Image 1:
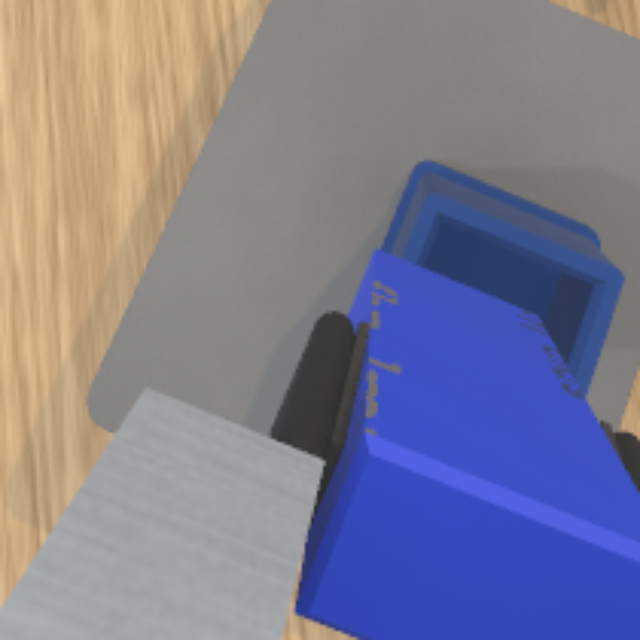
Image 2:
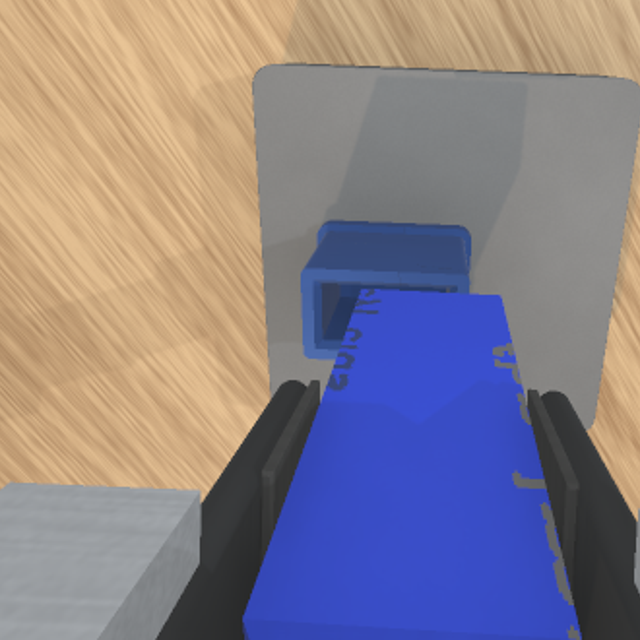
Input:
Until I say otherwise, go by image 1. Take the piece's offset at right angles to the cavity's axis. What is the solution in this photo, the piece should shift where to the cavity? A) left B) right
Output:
B
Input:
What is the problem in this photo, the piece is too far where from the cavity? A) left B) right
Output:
A
